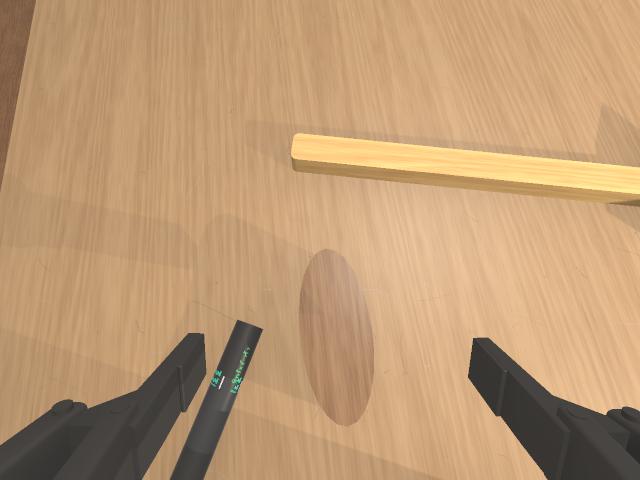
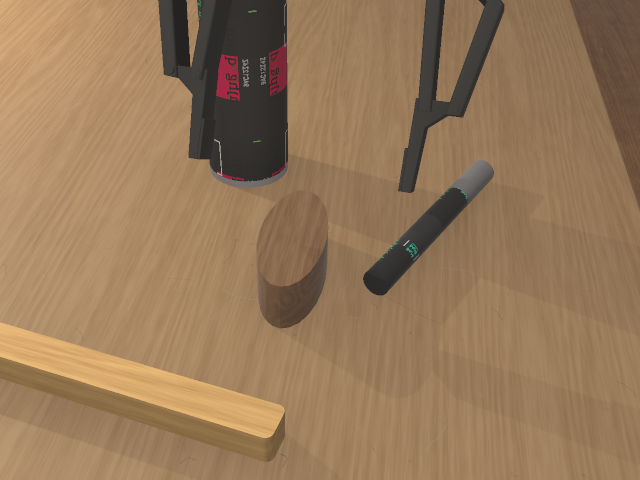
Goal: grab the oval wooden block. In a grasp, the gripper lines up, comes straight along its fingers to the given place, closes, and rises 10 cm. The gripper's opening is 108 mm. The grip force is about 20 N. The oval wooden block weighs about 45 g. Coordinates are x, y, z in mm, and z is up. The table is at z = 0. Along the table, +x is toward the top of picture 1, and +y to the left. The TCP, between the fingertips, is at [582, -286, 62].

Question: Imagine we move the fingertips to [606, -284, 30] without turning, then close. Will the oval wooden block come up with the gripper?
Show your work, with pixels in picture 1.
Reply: Open fingertips: [226, 303] and [433, 307]
Their height above the table: 30 mm
Way in: clear.
The fingers overlap it by 4 mm from their tips.
Width at the pads: 37 mm
Once gripped, the pads press on it about 5° from head-on.
Weight: about 45 g
Center of mass: [334, 331]
The pads can hold that.
Answer: Yes.

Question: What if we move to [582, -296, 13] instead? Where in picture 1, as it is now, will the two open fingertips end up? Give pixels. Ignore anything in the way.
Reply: [252, 350] and [447, 353]

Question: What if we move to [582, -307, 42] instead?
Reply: [265, 353] and [495, 356]
